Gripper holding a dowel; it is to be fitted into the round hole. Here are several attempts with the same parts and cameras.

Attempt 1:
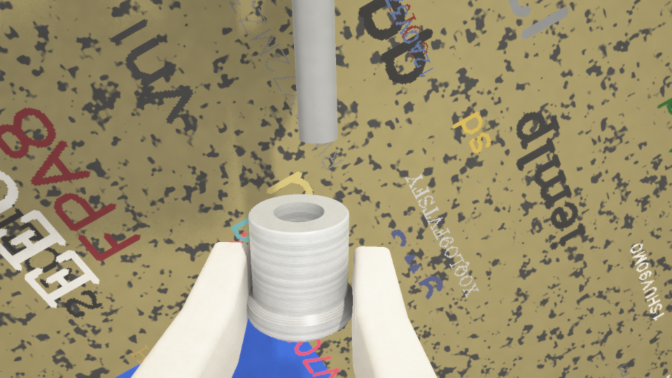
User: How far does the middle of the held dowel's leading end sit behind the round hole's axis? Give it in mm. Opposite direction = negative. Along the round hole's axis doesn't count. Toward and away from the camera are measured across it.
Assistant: 12

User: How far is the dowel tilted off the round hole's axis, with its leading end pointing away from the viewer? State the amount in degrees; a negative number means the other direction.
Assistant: 0
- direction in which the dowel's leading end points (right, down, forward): [0.02, 0.94, 0.35]

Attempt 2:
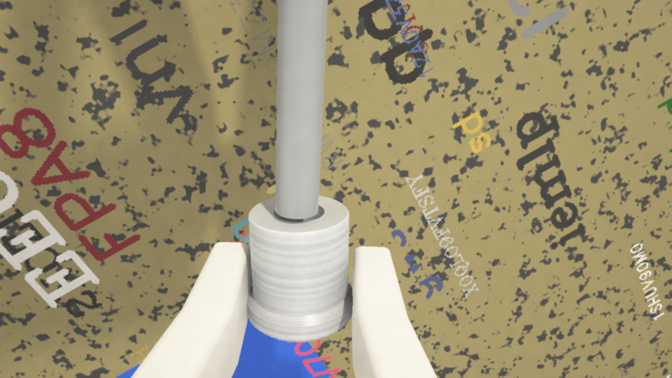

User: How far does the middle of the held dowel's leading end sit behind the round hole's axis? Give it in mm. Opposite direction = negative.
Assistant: -3

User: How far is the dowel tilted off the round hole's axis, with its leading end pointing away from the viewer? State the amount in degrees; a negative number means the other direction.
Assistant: 0
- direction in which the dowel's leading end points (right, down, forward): [-0.06, 0.94, 0.34]

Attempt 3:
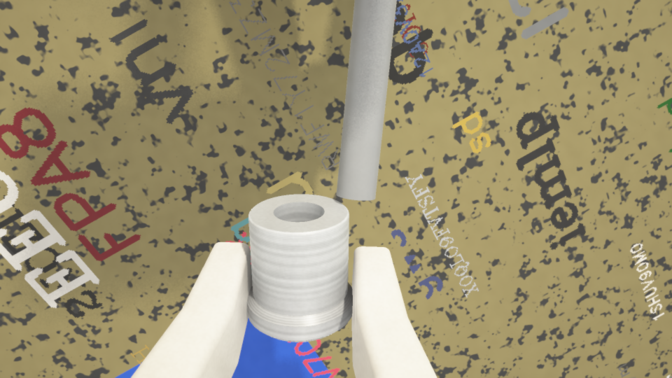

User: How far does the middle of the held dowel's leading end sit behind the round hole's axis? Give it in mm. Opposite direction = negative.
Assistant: 6

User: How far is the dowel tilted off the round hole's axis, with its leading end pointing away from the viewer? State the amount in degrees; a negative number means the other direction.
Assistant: -10
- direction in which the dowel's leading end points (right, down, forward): [-0.09, 0.98, 0.17]

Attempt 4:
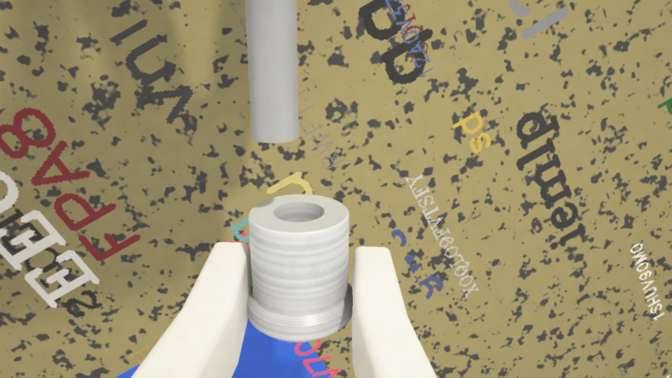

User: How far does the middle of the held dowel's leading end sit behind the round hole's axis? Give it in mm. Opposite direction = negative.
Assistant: -5

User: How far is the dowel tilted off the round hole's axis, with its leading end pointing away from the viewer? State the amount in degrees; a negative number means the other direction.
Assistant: 0
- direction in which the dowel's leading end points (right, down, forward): [-0.01, 0.94, 0.35]

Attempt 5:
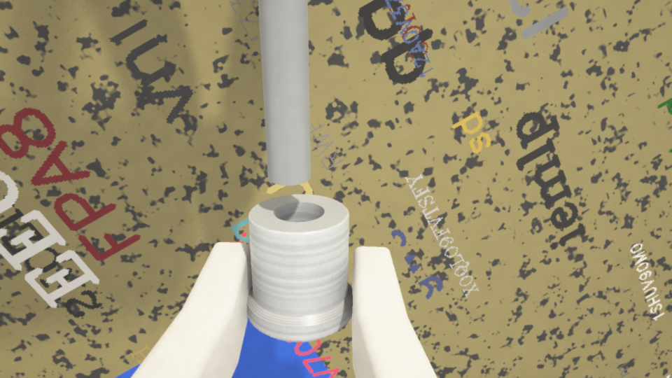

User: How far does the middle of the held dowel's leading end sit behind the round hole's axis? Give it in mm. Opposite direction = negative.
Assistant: 0

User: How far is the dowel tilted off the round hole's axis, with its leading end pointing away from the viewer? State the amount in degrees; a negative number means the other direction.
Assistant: 3
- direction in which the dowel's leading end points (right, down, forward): [-0.01, 0.92, 0.40]

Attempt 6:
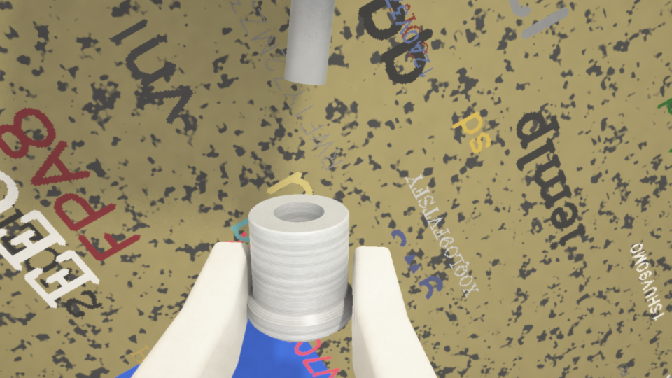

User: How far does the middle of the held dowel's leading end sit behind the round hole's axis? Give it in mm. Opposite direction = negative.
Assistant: 10

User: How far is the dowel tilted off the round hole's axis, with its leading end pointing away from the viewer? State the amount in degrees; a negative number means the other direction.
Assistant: 0
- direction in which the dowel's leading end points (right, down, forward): [-0.13, 0.93, 0.33]

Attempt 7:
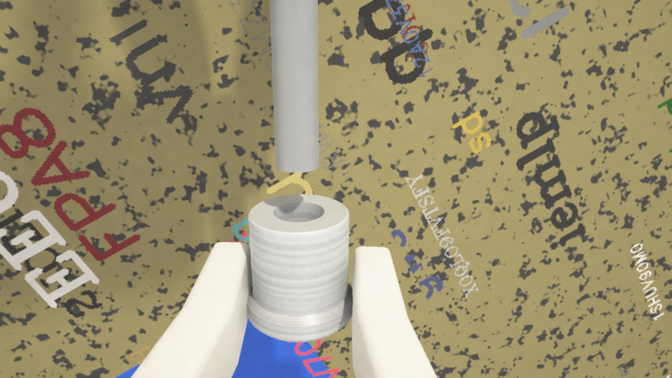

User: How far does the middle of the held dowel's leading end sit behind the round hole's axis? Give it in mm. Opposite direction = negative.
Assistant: 0

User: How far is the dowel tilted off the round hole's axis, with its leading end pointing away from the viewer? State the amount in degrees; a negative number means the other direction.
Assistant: 0
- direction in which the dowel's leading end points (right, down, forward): [-0.01, 0.94, 0.35]
